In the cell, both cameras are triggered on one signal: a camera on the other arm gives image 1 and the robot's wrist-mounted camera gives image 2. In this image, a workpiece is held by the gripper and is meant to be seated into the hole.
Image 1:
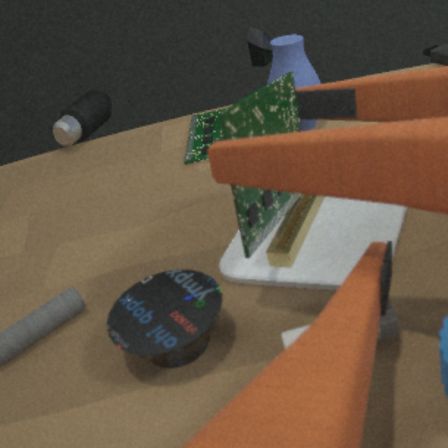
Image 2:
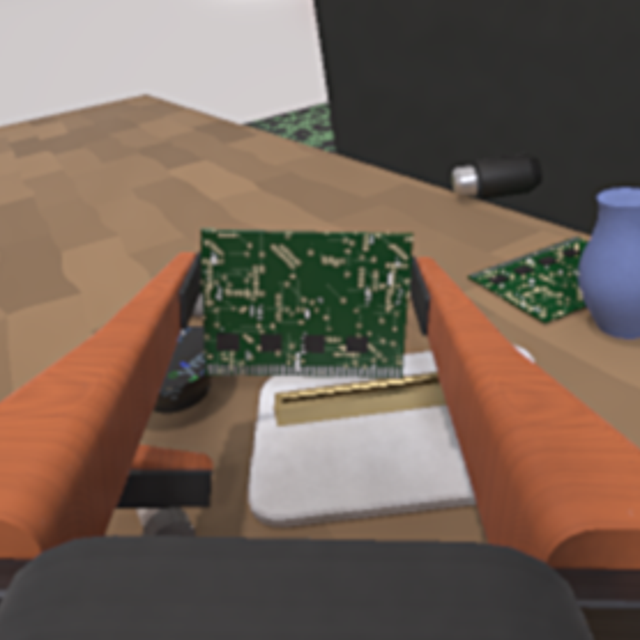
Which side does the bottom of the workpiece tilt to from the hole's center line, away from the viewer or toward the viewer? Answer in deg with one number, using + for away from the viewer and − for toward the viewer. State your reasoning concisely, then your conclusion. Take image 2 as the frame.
If it were straight, the workpiece would be seen about 56° from end-on
It's seen about 57° from end-on
Its tail end leans 57 - 56 = 1° away from the viewer, so its bottom points toward the viewer
Answer: -1
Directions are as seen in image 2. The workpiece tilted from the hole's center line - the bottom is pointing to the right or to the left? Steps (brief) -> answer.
Bottom at [303, 375]
50 mm back along its center line: [306, 236]
If it were straight, that would be at [278, 240]
The difference has a component of 28.6 px to the right
At about 3.24 px/mm, that's 28.6 / 3.24 = 8.8 mm
Its tail end leans asin(8.8 / 50) = 10° that way, so its bottom points to the left
Answer: left
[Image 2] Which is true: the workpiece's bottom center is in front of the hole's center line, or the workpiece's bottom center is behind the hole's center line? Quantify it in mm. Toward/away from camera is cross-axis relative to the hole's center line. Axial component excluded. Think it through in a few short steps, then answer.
Image 2: bottom at [303, 375], hole at [382, 387]
Image 1: bottom at [279, 219], hole at [303, 200]
Let g be the gap along the axis, d the offset away from image 2's camera, and s the offset to the right in image 2
s ≈ -25.3 mm
In image 2 it looks 6.6 mm out along the axis: 0.8 g + 0.59 d + 0.04 s = 6.6
In image 1 it looks -10.7 mm across the axis (right is positive): -0.94 d + 0.33 s = -10.7
Solving: g = 7.7 mm, d = 2.5 mm
Answer: 2.5 mm behind
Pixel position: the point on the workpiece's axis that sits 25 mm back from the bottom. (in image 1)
[270, 158]
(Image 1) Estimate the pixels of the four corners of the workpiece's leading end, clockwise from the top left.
[303, 188], [306, 188], [250, 257], [246, 257]
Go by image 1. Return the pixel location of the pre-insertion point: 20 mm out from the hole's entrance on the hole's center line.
[296, 159]
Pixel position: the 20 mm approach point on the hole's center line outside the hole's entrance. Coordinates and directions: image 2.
[375, 336]
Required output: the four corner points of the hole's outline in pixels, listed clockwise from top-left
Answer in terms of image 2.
[282, 396], [482, 370], [485, 377], [282, 403]
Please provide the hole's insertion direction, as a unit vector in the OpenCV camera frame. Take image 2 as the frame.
[0.15, 0.93, 0.34]
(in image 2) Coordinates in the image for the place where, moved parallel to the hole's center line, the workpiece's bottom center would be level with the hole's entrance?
[307, 394]
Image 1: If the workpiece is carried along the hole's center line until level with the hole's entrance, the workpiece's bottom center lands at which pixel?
[283, 235]
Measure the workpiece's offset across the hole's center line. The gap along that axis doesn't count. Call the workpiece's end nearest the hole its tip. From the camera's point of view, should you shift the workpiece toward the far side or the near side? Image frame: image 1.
The far side
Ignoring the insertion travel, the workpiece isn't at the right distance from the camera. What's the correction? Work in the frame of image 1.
Move it farther from the camera.
